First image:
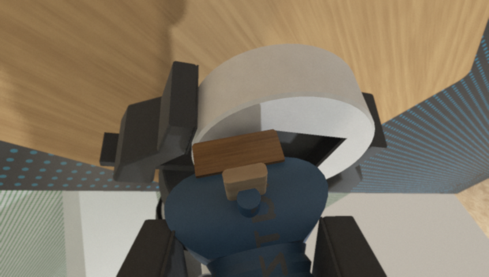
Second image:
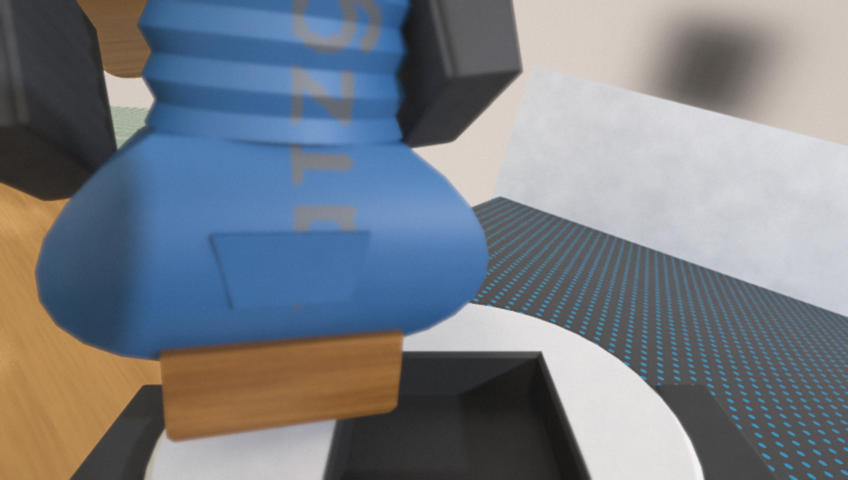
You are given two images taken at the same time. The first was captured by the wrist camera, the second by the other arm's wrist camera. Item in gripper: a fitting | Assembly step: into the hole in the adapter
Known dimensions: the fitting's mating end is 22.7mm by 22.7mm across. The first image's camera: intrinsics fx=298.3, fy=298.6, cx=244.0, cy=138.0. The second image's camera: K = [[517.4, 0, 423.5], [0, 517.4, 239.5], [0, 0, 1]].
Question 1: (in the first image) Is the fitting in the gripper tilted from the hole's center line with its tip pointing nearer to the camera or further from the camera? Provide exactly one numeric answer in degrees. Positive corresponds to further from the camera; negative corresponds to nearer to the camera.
-2
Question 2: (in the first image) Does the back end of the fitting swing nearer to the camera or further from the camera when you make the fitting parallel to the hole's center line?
Nearer
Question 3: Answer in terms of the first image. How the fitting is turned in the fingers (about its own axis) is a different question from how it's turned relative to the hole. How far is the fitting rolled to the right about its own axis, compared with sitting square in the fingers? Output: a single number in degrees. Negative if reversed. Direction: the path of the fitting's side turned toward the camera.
-1
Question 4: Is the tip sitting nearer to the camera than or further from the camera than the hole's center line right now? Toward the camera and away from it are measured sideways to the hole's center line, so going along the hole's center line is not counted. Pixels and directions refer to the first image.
Nearer
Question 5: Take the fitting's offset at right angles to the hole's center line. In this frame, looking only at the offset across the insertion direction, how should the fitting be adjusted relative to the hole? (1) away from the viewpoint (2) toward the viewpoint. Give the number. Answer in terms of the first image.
1
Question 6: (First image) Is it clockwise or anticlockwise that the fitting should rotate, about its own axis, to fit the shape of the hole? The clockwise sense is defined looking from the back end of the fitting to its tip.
Clockwise
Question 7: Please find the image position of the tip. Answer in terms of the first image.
(236, 155)
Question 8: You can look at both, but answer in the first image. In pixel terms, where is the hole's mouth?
(291, 156)
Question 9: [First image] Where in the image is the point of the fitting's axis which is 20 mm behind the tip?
(249, 220)
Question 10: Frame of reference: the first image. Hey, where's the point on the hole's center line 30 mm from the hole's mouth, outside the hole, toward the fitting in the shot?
(310, 248)
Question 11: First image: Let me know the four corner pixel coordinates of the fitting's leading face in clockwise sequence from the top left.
(194, 143), (273, 128), (269, 165), (205, 177)
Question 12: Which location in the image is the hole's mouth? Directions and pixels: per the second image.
(451, 412)
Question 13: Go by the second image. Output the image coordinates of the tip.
(280, 367)
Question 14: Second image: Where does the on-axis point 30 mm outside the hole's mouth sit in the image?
(457, 157)
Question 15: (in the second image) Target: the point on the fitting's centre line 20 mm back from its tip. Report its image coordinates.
(281, 210)
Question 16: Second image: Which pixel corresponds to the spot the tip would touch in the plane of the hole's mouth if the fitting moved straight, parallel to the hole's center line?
(282, 392)
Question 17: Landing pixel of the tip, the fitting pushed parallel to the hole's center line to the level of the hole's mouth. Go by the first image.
(235, 145)
